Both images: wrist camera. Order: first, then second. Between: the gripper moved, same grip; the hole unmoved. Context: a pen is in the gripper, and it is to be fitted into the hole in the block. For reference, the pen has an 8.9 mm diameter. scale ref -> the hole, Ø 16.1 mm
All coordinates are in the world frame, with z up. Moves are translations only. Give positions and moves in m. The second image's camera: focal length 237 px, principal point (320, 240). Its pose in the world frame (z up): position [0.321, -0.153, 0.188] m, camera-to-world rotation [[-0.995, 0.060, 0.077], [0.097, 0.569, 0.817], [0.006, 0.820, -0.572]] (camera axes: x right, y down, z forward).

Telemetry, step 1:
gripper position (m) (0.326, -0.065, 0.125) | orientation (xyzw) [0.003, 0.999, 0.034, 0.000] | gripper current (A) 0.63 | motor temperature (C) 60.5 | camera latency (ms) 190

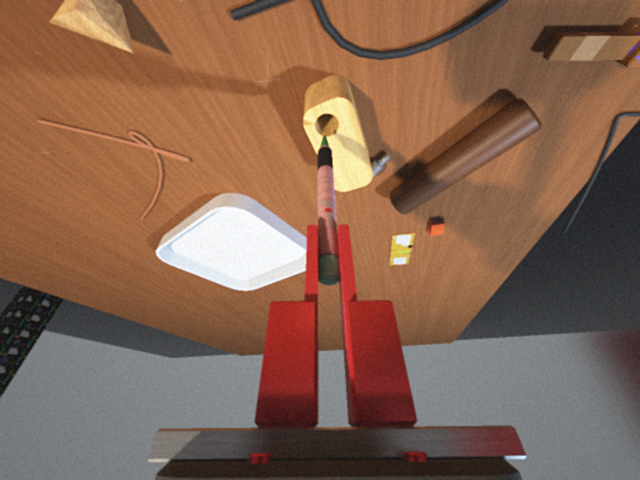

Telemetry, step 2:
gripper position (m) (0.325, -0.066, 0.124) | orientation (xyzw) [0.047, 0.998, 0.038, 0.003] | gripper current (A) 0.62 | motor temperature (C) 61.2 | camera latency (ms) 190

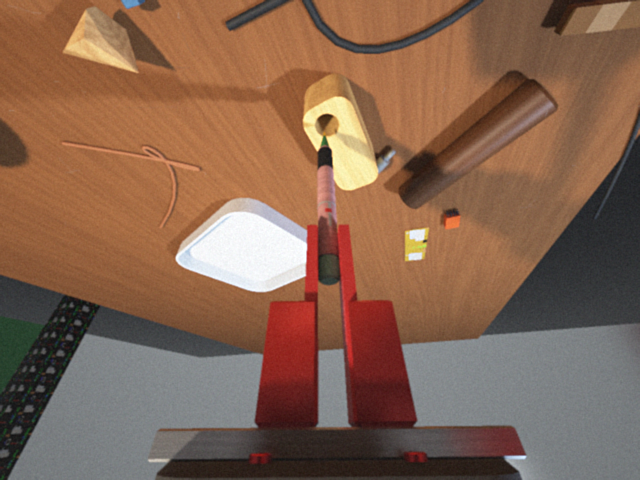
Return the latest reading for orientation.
[0.047, 0.998, 0.038, 0.003]

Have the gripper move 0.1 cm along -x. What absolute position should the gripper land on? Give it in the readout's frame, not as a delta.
(0.324, -0.066, 0.124)
